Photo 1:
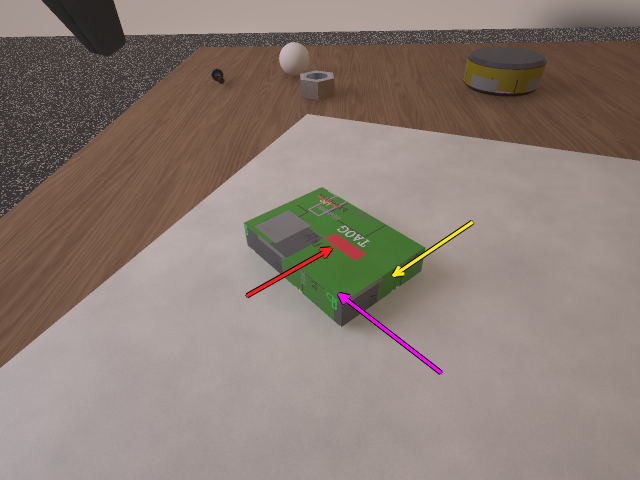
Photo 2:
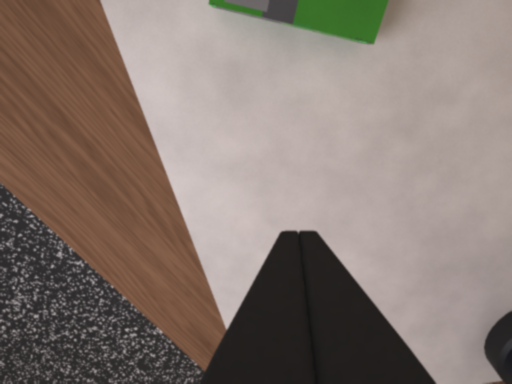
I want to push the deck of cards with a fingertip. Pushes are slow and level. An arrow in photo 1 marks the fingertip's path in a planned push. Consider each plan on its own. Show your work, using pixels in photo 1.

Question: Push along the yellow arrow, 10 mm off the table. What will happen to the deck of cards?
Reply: Center of mass: (330, 246)
Path: (471, 222) to (394, 275)
Looking along the push, its line passes 42 mm left of the center of mass.
Pushing on the left turns it clockwise.
Answer: It slides, and turns clockwise by about 25° (seen from above).

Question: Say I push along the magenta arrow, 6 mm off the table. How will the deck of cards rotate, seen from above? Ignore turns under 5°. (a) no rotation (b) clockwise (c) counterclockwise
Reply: Center of mass: (330, 246)
Path: (440, 372) to (339, 294)
Looking along the push, its line passes 21 mm left of the center of mass.
Pushing on the left turns it clockwise.
Answer: b
